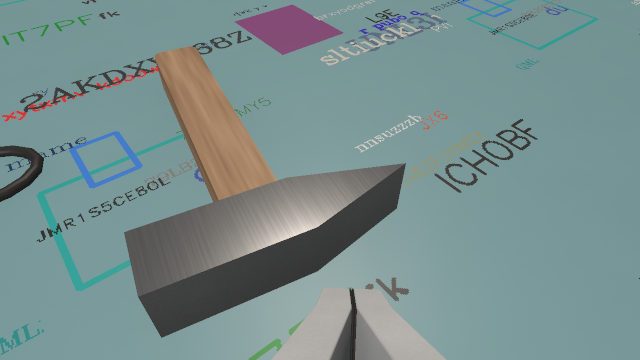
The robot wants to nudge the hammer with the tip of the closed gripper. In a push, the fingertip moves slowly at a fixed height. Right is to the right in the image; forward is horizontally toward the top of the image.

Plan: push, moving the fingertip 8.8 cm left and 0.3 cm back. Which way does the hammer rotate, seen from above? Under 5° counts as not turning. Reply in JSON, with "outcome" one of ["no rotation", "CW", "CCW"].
{"outcome": "CW"}

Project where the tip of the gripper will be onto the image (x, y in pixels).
(104, 320)

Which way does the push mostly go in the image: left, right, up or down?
left

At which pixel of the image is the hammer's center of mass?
(254, 228)

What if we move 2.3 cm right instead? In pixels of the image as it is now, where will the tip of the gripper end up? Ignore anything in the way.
(413, 314)

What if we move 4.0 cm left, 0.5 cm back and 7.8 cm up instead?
(193, 165)

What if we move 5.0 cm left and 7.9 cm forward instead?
(241, 166)

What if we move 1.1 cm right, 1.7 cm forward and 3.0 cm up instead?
(386, 225)

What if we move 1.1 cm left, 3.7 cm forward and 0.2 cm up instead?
(321, 229)

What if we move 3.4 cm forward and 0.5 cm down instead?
(345, 245)
